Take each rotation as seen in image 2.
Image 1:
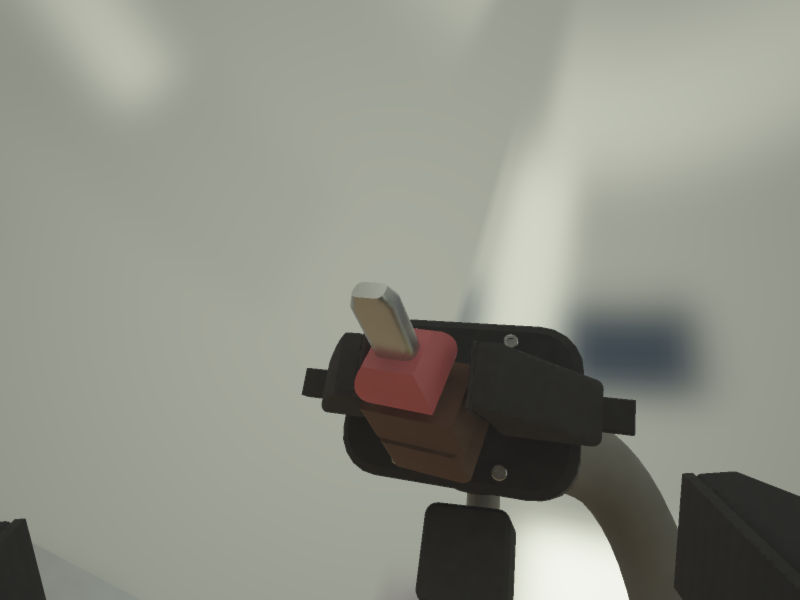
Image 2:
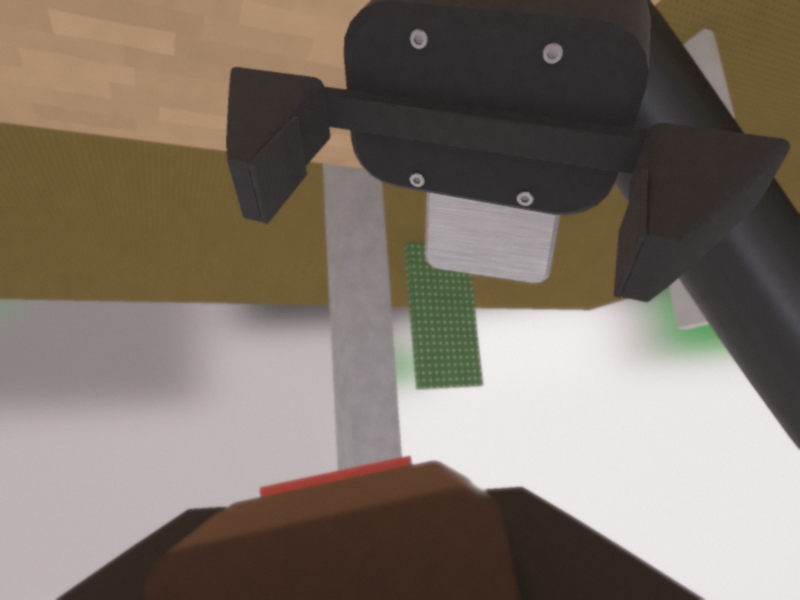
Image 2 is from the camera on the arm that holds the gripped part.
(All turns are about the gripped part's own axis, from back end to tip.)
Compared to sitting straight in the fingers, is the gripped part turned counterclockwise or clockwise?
counterclockwise
